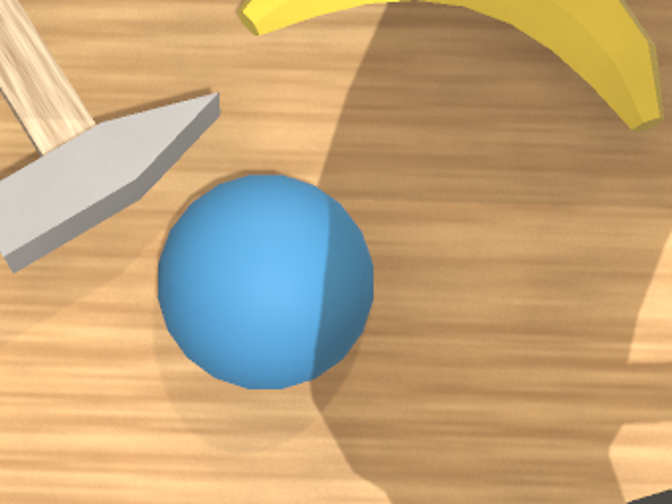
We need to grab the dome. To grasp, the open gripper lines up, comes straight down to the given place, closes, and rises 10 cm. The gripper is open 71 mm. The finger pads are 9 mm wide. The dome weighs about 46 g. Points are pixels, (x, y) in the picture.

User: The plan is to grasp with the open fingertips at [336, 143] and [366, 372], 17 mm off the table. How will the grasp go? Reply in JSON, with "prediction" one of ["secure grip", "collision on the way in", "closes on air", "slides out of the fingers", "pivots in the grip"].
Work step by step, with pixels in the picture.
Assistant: Way in: clear.
The fingers overlap it by 9 mm from their tips.
They meet a corner or a slope.
That's too steep for friction to hold.
Answer: {"prediction": "slides out of the fingers"}
